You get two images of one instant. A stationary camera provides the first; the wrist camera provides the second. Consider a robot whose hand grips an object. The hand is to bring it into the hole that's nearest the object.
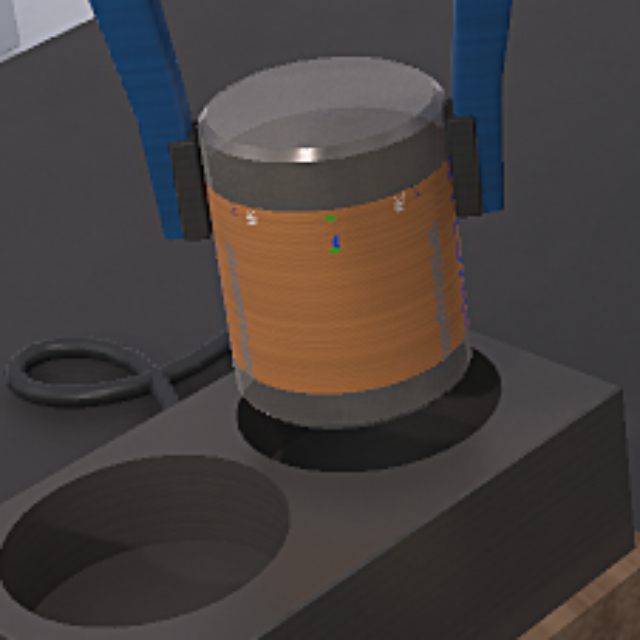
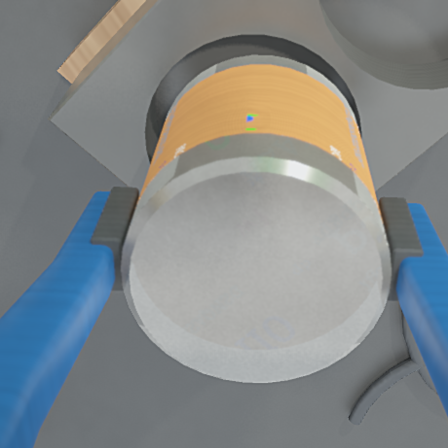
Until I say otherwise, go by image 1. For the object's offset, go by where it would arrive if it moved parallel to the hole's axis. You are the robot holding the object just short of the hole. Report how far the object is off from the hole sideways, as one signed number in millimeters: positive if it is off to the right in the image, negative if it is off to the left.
-2 mm

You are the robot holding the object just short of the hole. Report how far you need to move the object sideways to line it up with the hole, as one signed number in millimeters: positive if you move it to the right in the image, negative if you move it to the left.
+2 mm

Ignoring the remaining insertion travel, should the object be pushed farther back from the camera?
Yes.

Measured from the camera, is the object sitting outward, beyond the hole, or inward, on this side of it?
Inward
